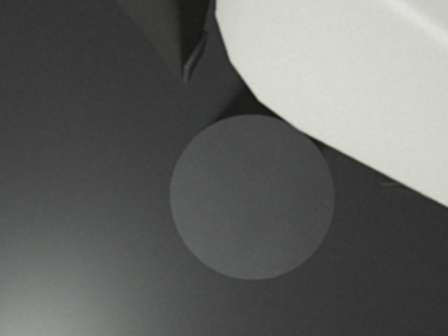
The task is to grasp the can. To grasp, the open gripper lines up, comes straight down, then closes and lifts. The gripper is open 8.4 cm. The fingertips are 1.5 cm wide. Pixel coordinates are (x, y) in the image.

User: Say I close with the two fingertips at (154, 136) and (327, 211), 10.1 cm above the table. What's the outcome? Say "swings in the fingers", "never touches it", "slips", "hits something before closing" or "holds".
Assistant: holds
